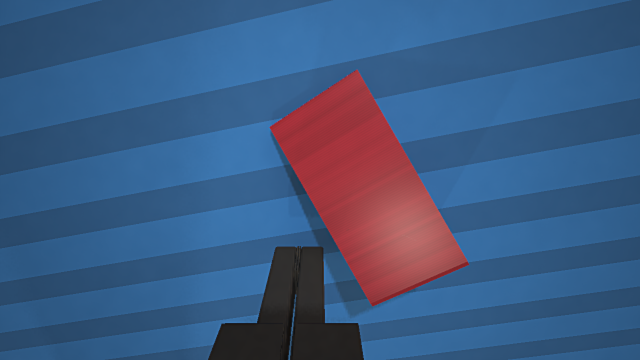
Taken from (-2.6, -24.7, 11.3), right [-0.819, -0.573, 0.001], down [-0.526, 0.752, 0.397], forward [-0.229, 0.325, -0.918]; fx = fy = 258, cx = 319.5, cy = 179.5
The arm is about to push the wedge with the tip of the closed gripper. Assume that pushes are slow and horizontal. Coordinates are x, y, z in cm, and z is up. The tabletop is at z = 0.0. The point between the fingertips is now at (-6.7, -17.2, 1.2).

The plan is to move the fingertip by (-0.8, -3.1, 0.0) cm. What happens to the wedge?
It slides along with almost no turn.
